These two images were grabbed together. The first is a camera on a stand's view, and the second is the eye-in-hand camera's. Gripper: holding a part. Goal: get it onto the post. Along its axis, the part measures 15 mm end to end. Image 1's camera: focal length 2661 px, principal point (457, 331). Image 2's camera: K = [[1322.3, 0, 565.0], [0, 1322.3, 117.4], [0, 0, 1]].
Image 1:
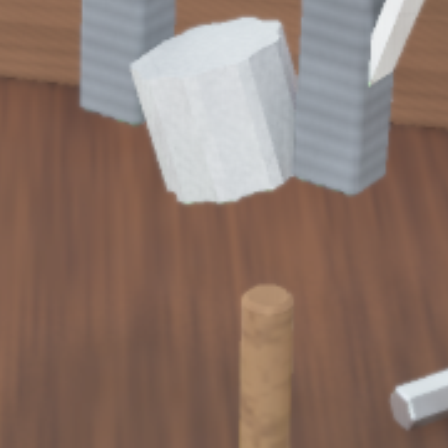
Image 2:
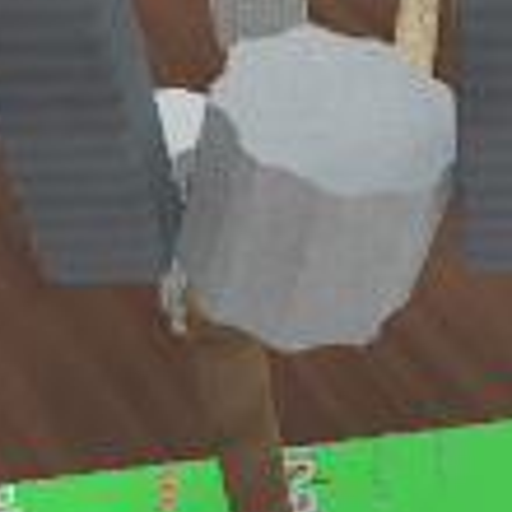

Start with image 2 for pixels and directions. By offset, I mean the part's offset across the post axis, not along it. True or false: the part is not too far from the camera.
True
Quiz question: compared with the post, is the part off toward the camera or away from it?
Toward it
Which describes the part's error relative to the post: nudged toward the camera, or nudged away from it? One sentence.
It's nudged toward the camera.
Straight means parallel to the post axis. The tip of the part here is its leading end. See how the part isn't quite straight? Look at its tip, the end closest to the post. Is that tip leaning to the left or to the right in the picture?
Left
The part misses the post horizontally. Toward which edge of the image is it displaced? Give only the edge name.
right
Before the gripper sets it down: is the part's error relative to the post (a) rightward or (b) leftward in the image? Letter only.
a
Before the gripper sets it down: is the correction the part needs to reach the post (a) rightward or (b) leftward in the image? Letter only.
b
